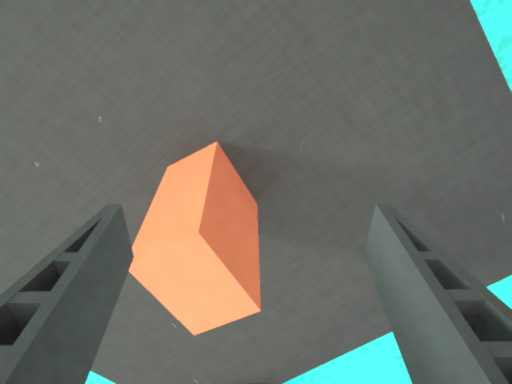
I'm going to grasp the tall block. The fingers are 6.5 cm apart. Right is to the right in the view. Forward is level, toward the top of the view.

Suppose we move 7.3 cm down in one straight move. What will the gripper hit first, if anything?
Nothing

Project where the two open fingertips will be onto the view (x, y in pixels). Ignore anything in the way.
[177, 130] and [321, 131]

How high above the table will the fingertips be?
2.8 cm
